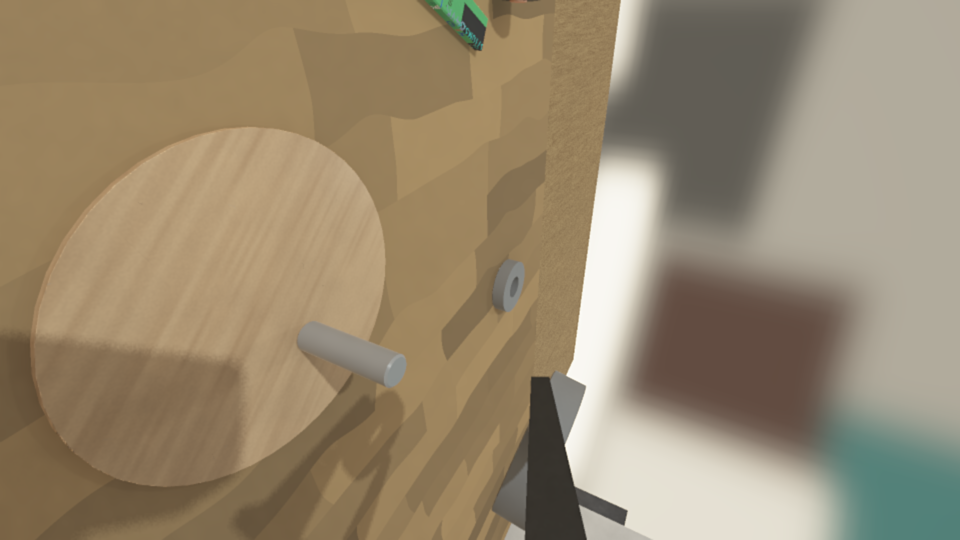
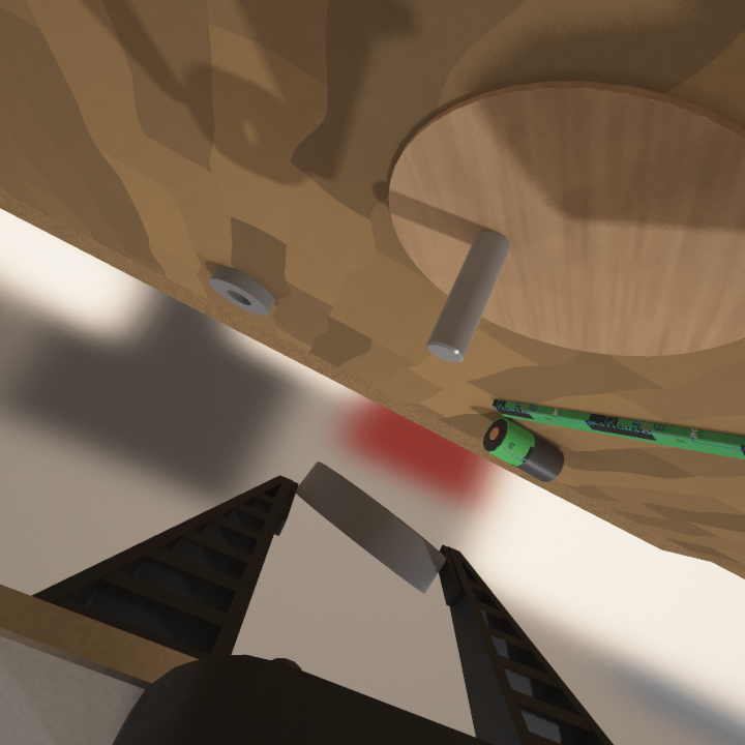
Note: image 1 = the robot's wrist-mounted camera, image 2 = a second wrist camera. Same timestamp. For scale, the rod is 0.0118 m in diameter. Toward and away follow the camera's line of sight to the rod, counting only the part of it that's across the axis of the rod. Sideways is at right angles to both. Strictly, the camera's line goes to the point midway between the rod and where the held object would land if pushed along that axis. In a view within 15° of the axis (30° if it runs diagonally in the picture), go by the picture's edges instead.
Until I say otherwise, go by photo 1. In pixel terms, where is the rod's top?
[397, 371]
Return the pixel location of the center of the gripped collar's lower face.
[524, 436]
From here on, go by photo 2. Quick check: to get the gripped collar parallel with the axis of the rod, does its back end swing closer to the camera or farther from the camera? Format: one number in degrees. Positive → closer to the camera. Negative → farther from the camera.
-3
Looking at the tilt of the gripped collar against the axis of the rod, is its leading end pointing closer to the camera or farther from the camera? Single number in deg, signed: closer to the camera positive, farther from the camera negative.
-3
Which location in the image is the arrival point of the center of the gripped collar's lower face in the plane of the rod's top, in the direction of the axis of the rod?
[449, 351]
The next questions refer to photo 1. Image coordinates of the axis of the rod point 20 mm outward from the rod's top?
[447, 392]
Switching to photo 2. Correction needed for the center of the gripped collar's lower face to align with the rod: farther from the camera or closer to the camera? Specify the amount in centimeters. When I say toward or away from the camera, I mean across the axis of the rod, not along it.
farther, 0.37 cm
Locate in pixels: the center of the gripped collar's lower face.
[379, 509]
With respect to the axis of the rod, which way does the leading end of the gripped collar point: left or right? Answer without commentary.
right
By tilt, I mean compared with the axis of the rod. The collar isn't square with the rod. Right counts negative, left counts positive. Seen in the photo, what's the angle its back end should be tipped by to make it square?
-12°
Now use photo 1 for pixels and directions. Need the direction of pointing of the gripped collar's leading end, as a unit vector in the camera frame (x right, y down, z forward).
[-0.88, -0.39, 0.27]
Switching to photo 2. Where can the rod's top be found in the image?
[443, 353]
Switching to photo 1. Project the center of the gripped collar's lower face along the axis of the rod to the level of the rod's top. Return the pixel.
[389, 379]
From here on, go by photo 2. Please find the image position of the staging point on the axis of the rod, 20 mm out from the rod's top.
[417, 414]
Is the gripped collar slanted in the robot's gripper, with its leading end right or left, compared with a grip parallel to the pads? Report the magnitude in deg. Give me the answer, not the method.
right, 14°
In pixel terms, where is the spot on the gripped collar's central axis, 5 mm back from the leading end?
[368, 525]
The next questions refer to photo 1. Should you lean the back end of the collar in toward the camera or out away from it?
toward
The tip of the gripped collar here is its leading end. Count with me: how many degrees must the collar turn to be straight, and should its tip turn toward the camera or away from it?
10 degrees, away from the camera.
